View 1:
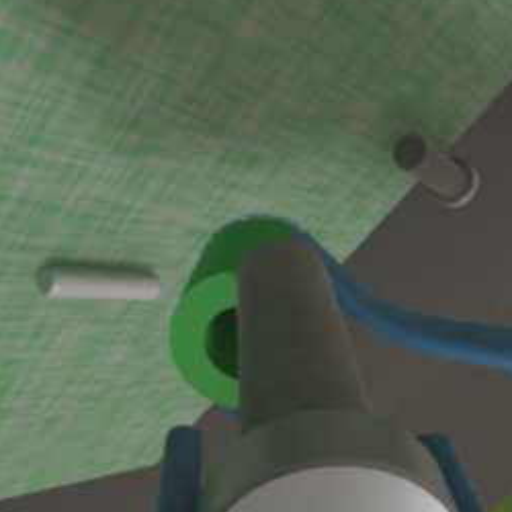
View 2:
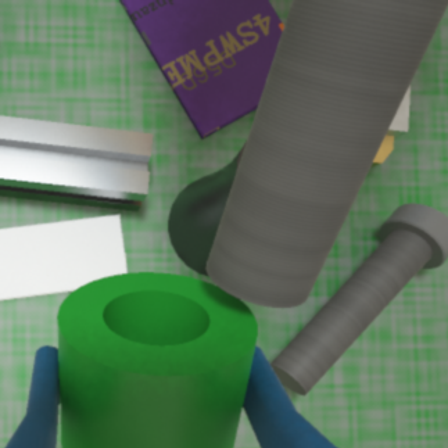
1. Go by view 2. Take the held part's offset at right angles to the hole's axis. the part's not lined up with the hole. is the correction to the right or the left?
to the left

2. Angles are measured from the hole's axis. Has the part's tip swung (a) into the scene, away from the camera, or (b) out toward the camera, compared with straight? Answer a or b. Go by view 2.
a

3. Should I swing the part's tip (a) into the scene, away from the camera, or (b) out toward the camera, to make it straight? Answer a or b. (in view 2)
b

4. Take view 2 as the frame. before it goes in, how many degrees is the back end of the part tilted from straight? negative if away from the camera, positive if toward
+2°

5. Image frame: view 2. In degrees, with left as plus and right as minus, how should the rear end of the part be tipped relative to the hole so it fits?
+9°

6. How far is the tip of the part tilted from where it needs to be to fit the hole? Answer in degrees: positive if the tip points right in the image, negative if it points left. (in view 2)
-9°

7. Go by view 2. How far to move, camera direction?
8 mm toward the camera.

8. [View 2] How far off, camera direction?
8 mm too far from the camera.

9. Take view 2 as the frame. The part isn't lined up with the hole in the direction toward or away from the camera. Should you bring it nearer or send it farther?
Nearer
